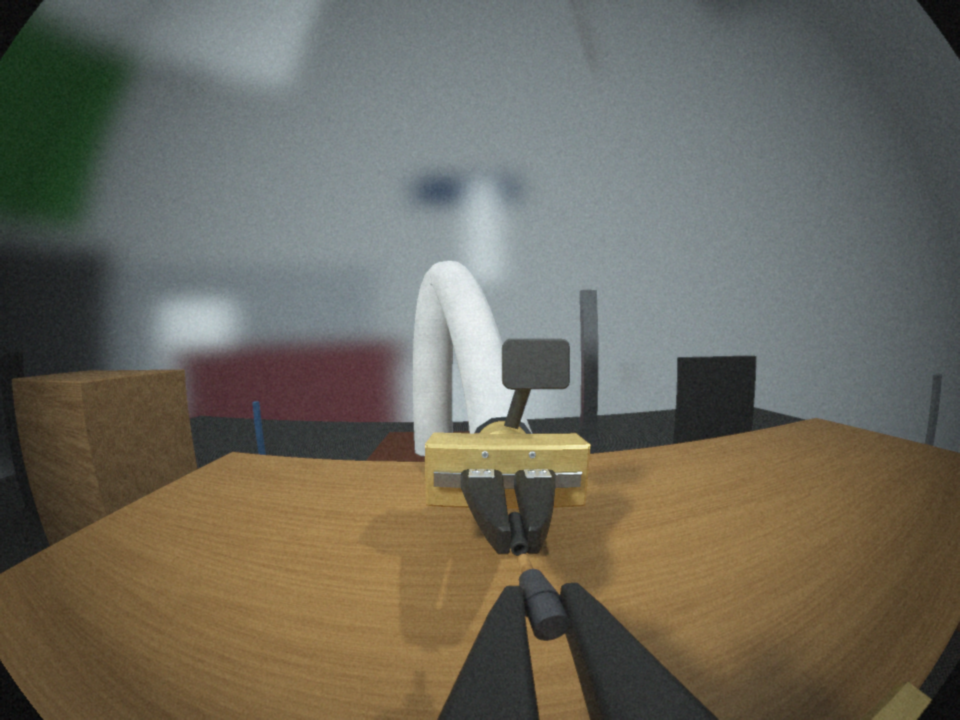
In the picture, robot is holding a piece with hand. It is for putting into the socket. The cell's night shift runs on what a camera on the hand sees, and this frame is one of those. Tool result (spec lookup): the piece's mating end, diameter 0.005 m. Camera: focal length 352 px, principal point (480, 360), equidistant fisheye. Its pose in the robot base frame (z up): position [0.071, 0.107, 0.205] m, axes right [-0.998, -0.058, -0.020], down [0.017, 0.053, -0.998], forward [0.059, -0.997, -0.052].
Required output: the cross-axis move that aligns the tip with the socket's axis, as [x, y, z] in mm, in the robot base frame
[-0.1, 0.2, -3.8]
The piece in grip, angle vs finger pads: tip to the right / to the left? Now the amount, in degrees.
left, 8°
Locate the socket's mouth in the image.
(519, 549)
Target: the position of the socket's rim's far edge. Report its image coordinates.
(520, 554)
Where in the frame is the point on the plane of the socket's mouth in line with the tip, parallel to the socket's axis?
(519, 542)
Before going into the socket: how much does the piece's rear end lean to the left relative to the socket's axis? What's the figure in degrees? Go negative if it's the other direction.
-7
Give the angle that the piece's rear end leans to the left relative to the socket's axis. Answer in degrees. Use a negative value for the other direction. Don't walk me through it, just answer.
-7
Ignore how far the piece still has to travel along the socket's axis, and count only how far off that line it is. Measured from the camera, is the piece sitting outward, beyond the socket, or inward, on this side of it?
Inward
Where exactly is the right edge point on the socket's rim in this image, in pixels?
(525, 548)
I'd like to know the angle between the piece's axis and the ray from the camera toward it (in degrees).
37°
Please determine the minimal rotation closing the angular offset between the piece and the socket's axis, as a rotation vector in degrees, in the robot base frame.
[2, 1, -7]
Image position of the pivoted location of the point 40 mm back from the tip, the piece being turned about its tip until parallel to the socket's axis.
(533, 618)
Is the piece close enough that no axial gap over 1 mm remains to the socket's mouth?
no
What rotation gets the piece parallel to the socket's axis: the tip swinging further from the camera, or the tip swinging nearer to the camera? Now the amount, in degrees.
further, 4°
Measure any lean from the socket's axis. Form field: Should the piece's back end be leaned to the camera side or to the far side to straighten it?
The back end should be leaned 4° to the camera side.
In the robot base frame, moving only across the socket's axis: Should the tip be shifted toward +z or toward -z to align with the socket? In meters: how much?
-z, 0.0038 m
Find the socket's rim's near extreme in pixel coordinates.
(518, 544)
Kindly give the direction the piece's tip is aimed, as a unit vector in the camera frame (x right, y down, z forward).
[-0.11, -0.03, 0.99]
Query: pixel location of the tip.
(522, 558)
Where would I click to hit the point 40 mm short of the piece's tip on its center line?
(548, 620)
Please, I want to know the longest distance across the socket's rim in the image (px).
12 px
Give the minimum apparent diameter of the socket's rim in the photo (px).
10 px
